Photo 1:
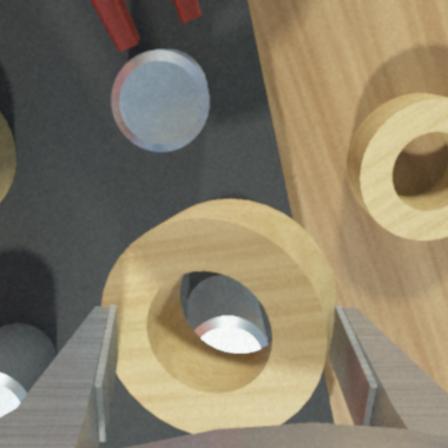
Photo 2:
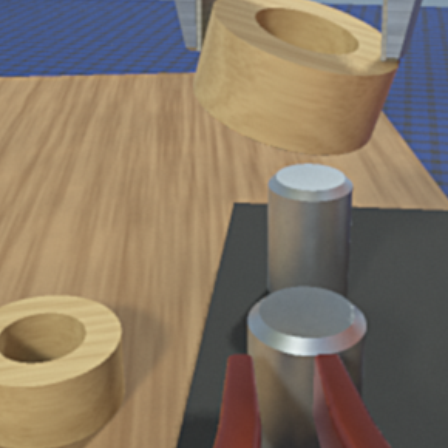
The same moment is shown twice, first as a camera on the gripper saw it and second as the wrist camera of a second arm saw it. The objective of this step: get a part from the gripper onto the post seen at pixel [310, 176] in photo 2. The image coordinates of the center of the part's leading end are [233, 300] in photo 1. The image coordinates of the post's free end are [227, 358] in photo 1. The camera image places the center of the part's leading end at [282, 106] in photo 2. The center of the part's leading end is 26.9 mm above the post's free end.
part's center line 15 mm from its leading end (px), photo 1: [212, 327]
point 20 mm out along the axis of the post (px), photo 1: [231, 401]
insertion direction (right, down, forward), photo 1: [0.02, -0.36, 0.93]
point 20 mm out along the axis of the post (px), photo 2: [312, 101]
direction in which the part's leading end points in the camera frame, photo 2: [-0.24, 0.85, 0.46]
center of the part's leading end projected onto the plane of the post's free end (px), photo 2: [281, 220]
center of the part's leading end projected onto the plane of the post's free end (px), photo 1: [227, 255]
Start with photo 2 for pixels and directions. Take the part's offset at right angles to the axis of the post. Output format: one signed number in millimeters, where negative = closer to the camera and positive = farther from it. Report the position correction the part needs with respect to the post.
26.1
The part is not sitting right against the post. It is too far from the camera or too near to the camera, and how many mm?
Too near to the camera, by 26.1 mm.
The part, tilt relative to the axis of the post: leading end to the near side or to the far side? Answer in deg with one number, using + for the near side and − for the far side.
-7.5
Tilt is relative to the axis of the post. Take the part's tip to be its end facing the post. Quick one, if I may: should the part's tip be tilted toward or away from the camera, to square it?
Toward
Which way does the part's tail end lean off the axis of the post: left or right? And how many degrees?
right, 15.7°
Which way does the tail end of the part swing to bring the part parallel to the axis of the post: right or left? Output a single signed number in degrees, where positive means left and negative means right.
+15.7
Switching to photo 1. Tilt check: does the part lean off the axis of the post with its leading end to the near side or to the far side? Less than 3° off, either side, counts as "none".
far side
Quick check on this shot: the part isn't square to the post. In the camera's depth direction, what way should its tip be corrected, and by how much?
Toward the camera, 5.0°
